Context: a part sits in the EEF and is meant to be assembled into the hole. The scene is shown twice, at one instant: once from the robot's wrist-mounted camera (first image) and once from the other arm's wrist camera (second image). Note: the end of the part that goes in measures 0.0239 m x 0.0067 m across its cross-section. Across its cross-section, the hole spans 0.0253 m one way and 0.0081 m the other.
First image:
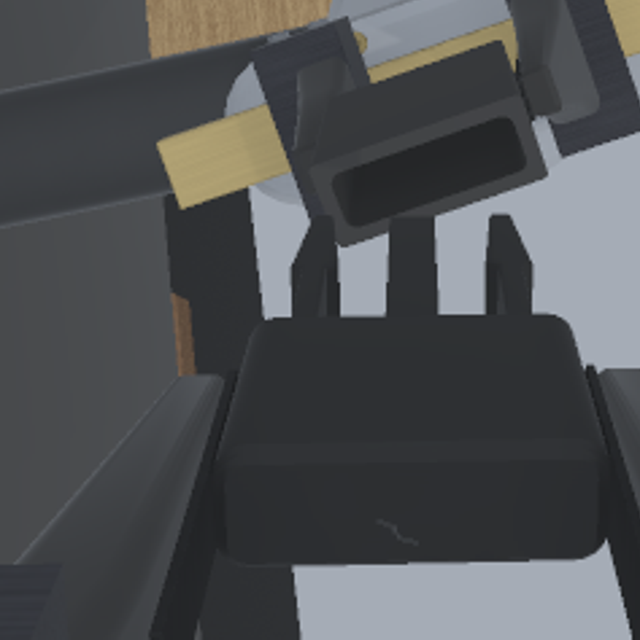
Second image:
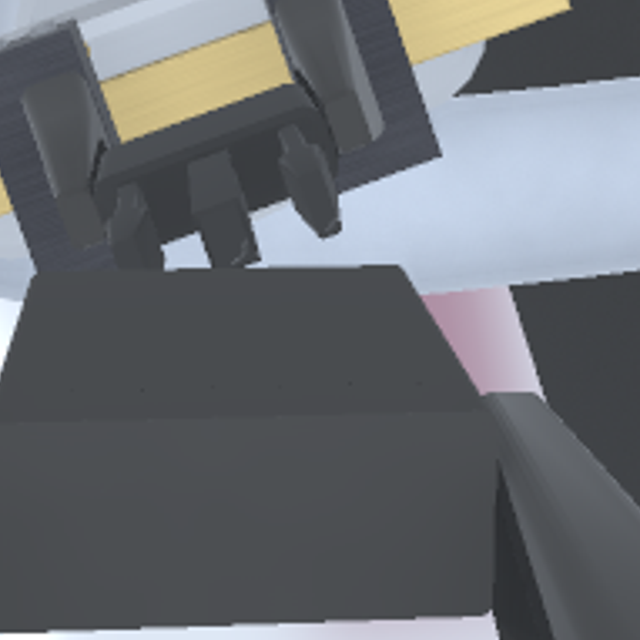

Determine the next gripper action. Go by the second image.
Twist the part 19.6° anticlockwise, as seen from its rear end. Shift the part 2 mm to the left and 2 mm away from the viewer. Then push it straight in.
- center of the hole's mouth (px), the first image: (429, 172)
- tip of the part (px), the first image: (412, 243)
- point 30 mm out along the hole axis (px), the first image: (433, 267)
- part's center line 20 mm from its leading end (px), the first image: (412, 329)
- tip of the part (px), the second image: (226, 238)
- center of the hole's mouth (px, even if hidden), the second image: (219, 344)
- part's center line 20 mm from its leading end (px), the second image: (219, 194)
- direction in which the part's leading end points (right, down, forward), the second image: [0.07, 0.07, -0.99]
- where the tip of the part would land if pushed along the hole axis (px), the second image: (241, 320)
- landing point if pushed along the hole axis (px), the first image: (411, 164)
